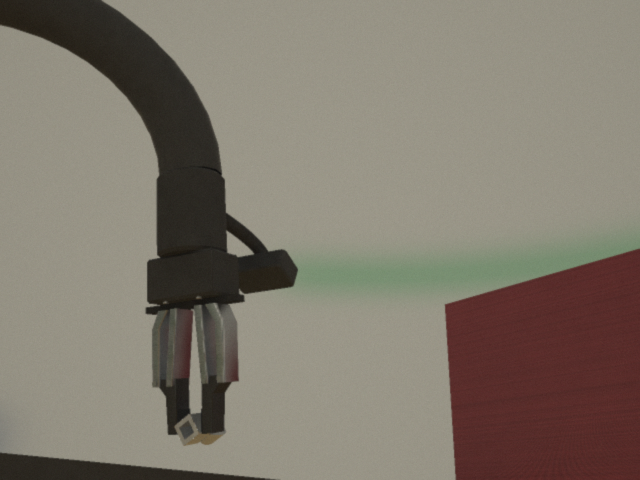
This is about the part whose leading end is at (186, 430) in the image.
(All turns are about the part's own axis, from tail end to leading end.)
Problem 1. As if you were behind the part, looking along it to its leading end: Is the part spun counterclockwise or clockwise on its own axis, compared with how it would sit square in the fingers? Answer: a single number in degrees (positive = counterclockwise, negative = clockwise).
-30.4
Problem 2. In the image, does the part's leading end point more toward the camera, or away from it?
toward
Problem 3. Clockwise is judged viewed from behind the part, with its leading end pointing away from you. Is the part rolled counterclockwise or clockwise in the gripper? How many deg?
30.4° clockwise
